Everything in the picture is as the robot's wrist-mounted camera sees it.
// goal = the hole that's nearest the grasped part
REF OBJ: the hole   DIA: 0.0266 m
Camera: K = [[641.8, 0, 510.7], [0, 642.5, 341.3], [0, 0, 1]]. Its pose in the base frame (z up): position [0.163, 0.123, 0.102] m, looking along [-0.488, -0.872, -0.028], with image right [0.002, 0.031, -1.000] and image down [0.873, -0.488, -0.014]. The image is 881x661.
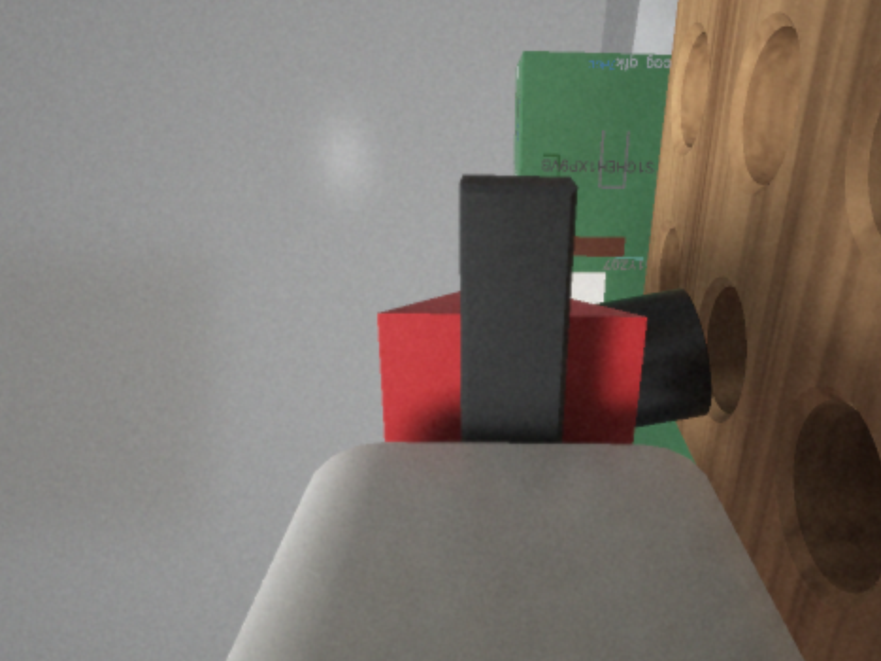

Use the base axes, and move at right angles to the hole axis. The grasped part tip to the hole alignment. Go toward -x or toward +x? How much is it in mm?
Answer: -x, 3 mm
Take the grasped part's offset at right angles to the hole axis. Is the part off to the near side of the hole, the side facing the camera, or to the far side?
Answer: near
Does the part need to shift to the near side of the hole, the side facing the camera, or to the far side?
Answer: far
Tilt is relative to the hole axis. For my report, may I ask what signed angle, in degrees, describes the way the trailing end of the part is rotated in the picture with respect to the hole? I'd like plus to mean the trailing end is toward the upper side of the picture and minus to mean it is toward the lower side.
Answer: -11°
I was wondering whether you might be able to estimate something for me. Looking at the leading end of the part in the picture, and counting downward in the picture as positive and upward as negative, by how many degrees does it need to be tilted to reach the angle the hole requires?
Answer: +11°
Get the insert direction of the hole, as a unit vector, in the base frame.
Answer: [0.00, 0.00, -1.00]
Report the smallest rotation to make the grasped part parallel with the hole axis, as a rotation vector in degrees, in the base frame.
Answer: [-9, -7, 0]
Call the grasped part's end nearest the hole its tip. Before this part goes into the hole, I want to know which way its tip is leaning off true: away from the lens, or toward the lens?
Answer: Toward the lens
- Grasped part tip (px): (692, 351)
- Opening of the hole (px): (718, 349)
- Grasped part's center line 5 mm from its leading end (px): (668, 355)
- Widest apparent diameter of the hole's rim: 127 px
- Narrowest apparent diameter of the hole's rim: 45 px
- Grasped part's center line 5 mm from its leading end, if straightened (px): (668, 351)
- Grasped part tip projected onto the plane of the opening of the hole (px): (727, 352)
